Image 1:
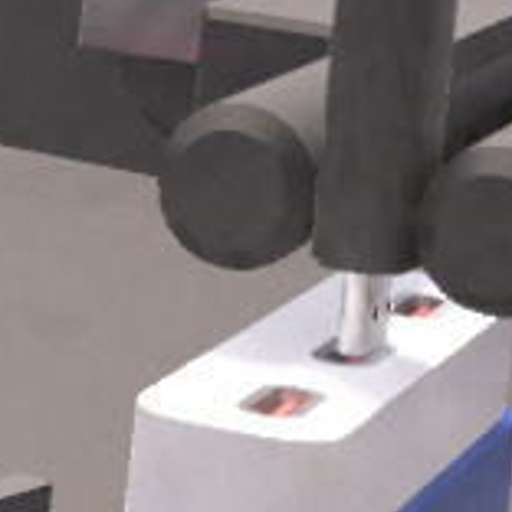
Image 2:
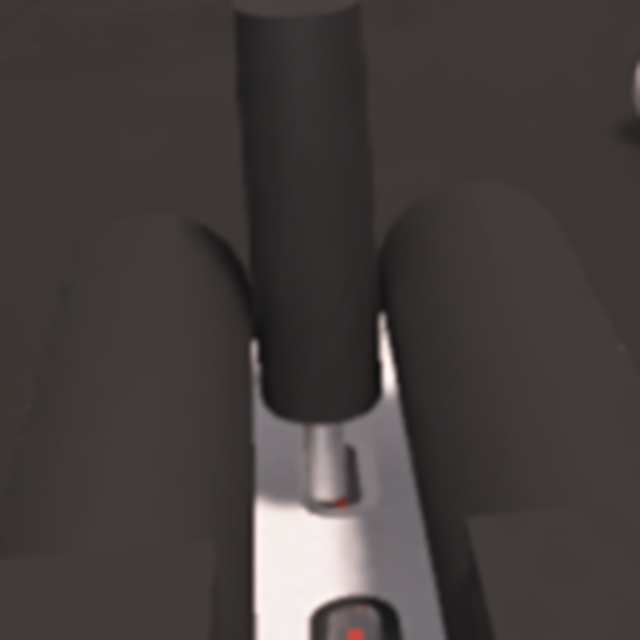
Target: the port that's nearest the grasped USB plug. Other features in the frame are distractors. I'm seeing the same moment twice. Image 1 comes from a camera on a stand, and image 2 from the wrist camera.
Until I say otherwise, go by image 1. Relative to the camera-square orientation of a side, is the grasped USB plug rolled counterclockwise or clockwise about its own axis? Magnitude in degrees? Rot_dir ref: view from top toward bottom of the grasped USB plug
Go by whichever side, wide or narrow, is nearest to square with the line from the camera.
clockwise, 15°
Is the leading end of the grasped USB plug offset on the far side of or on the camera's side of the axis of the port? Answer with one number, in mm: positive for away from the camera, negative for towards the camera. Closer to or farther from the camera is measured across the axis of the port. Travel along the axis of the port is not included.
-0.5
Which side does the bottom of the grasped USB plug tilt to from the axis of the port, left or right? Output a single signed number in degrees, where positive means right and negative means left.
1
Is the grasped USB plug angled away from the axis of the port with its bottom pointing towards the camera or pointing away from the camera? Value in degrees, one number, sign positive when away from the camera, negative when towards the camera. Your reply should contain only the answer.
-3
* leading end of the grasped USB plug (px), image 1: x=362, y=349
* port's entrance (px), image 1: x=354, y=351
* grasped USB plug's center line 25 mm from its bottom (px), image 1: x=393, y=36
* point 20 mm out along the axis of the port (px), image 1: x=384, y=104
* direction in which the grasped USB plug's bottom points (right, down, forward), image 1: [-0.09, 0.99, 0.13]
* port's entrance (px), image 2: x=337, y=475
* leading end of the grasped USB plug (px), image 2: x=325, y=469
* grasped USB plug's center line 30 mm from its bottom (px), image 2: x=299, y=42
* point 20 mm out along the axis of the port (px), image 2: x=308, y=195
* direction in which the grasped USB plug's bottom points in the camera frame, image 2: [0.07, 0.94, 0.33]
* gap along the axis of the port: 0.3 mm
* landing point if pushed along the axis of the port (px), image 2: x=326, y=474
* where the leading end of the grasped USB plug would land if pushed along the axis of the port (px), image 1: x=361, y=353
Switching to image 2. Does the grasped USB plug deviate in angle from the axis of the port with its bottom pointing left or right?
left
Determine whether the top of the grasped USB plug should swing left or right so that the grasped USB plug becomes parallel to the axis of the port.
left
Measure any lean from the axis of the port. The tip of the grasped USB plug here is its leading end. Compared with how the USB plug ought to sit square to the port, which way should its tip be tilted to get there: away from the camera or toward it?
Toward it
